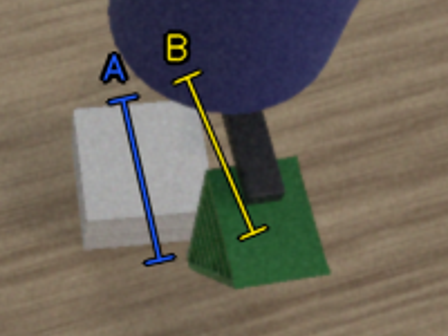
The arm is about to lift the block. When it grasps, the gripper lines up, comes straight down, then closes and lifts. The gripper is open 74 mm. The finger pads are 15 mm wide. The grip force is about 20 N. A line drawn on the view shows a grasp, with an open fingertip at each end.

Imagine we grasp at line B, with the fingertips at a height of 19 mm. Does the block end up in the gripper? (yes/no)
no
